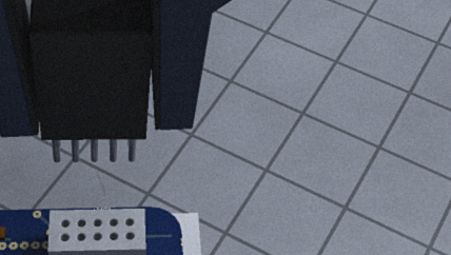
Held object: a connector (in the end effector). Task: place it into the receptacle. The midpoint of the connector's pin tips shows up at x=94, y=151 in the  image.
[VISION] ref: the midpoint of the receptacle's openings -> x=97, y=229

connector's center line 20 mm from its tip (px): x=92, y=80
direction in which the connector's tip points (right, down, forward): [-0.05, 0.54, 0.84]
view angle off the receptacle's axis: 31 degrees
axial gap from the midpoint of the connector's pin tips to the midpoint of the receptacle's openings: 26.5 mm
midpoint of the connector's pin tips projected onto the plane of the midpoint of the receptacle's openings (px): x=100, y=225
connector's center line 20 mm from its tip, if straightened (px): x=88, y=80

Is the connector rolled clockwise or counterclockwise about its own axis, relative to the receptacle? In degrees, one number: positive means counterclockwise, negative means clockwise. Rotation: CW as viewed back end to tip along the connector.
1

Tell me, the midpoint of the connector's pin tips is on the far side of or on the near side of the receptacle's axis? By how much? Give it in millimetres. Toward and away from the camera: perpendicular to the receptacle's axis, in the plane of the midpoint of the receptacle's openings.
far side, 1.0 mm
